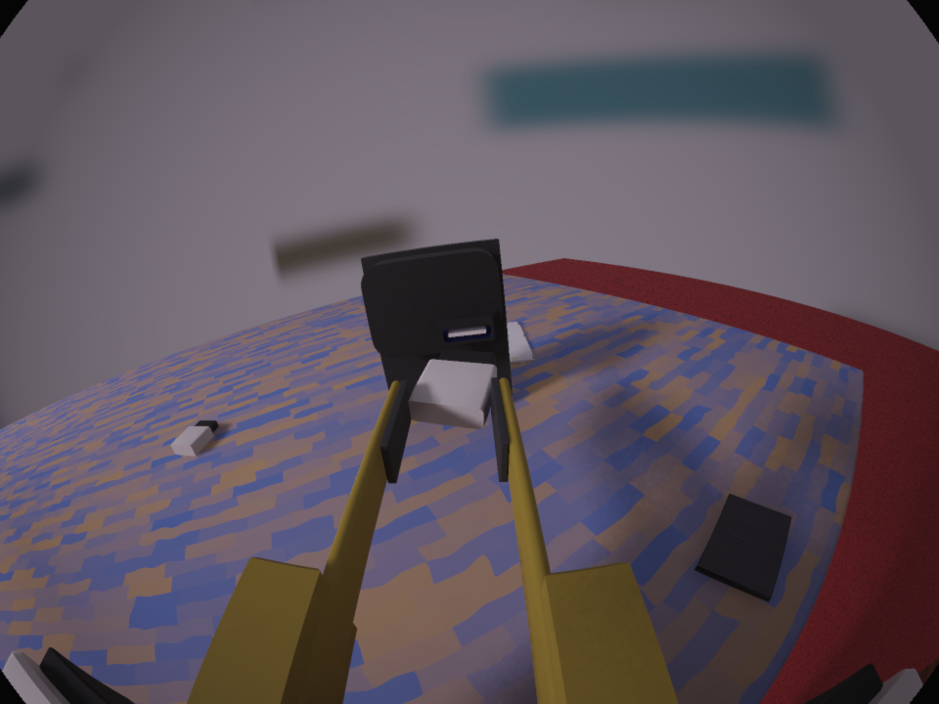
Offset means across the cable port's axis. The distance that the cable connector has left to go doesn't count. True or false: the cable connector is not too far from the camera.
False

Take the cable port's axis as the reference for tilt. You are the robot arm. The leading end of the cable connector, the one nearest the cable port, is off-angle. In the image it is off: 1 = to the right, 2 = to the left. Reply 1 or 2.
1

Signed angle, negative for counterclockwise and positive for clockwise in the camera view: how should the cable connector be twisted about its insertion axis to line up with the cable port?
-5.0°

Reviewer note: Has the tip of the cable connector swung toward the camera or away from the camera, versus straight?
The tip has swung 10.2° toward the camera.
